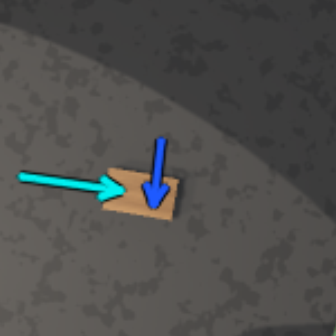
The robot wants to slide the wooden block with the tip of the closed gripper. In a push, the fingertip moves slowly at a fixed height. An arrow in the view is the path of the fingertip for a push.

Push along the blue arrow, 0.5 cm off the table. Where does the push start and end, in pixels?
From [161, 140] to [153, 204]

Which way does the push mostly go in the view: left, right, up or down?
down

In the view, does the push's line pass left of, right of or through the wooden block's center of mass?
Right of it

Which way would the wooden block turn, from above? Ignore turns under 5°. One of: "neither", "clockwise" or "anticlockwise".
clockwise
